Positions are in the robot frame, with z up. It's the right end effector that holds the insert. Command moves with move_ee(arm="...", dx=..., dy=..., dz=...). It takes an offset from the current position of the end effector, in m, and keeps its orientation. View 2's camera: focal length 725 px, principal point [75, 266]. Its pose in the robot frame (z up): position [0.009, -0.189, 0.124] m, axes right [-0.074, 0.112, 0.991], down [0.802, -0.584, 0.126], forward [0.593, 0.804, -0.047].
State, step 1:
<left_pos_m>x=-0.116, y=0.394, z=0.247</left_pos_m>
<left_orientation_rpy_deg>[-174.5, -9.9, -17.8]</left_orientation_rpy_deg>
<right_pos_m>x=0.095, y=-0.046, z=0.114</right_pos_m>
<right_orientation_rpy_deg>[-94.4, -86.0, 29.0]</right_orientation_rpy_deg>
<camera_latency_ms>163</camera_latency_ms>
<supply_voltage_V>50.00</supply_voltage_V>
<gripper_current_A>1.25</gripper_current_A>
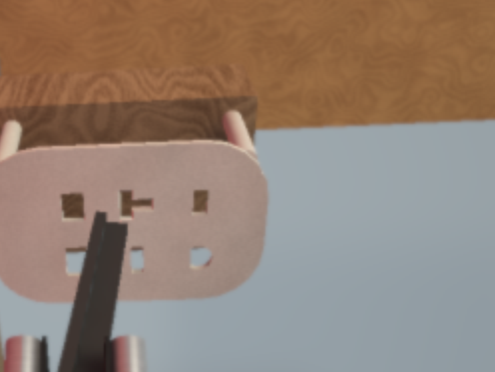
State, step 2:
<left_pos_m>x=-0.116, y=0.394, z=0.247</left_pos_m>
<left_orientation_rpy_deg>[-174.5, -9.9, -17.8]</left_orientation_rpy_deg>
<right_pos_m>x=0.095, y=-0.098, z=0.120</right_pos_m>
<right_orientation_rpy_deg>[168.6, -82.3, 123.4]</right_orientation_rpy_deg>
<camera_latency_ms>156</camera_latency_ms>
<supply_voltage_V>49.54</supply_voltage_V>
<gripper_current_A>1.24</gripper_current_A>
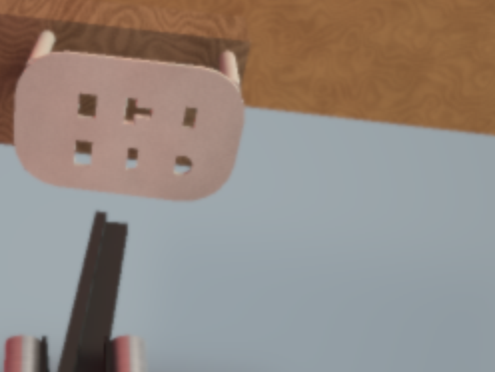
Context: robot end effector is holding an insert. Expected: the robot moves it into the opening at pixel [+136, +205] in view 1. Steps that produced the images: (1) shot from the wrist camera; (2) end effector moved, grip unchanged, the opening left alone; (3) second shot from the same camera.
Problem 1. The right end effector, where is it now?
x=0.095, y=-0.098, z=0.120
